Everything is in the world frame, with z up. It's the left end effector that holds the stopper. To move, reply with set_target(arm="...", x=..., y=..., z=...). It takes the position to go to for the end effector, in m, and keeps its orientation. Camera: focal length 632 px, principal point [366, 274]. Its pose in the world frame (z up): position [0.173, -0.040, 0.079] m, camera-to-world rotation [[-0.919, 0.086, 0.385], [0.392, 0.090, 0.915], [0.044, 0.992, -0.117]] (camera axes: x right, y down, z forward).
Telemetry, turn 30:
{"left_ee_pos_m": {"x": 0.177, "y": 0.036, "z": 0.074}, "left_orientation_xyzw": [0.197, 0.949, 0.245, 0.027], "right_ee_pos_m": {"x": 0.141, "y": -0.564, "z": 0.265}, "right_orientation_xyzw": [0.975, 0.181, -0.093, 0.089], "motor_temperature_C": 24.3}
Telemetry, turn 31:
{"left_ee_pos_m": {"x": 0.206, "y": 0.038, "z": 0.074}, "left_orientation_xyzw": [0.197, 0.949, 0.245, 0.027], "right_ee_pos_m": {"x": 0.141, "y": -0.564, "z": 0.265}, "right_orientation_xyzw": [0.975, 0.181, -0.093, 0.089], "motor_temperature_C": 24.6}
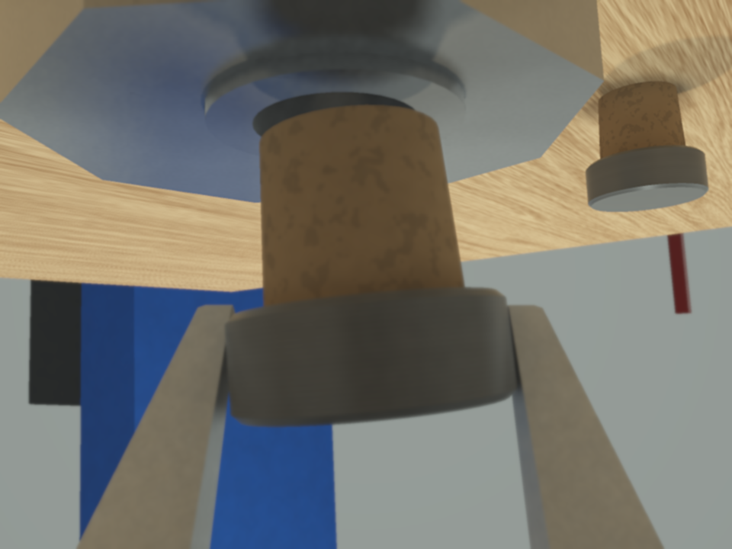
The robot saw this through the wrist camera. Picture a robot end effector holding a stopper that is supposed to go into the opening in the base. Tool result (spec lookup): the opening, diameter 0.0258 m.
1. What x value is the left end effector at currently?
0.206
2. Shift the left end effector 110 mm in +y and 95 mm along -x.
set_target(arm="left", x=0.111, y=0.148, z=0.074)
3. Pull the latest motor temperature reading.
24.6 C
